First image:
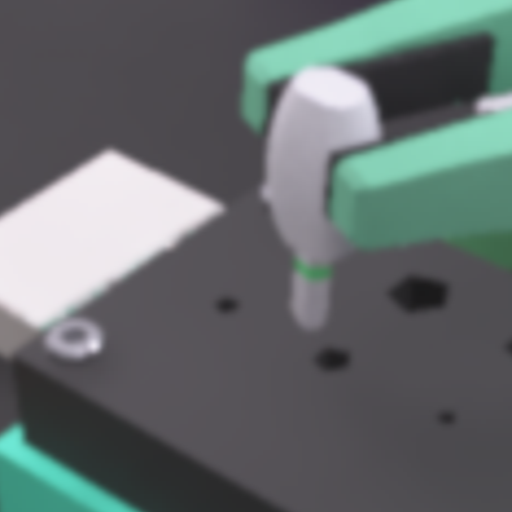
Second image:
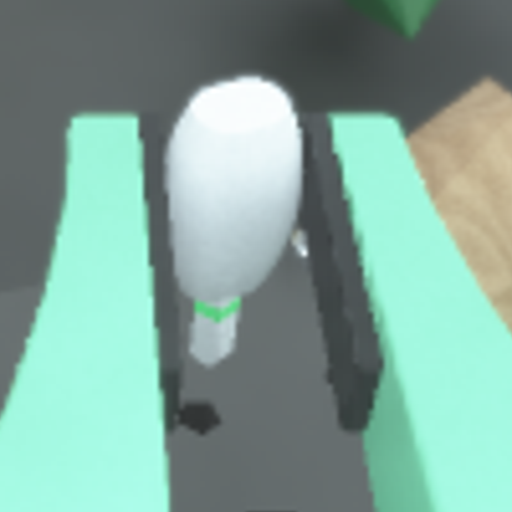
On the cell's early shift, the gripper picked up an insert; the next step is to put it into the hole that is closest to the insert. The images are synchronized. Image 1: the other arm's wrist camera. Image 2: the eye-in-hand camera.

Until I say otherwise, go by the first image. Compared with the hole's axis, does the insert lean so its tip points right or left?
Left

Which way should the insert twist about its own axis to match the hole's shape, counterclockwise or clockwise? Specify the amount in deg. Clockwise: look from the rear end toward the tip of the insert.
Unclear from this view: somewhere between 8° clockwise and 21° counterclockwise. I'd look again from closer, or from another side.

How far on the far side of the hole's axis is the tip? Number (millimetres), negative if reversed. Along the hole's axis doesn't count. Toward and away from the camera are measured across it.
-0.8

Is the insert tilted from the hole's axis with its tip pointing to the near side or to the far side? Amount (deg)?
Far side, 1°

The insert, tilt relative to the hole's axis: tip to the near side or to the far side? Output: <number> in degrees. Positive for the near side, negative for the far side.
-1
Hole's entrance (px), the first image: [332, 359]
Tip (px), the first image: [309, 323]
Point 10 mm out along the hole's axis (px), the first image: [330, 290]
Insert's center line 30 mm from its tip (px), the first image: [328, 108]
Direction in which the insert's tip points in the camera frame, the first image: [0.01, 0.82, 0.58]
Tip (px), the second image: [208, 357]
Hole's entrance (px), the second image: [198, 416]
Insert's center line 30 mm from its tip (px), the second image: [237, 131]
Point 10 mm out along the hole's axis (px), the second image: [212, 347]
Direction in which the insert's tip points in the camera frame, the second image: [0.00, 0.72, 0.69]
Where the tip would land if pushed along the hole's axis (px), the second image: [200, 397]
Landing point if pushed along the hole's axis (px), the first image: [311, 364]
